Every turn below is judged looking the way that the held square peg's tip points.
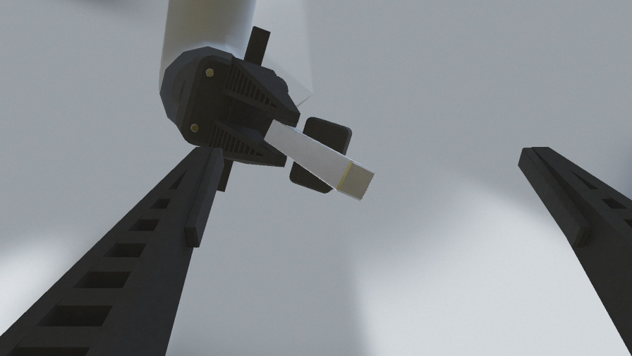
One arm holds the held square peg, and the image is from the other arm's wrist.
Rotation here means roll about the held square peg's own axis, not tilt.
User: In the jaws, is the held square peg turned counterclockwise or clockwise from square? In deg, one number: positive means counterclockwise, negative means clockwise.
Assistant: 9
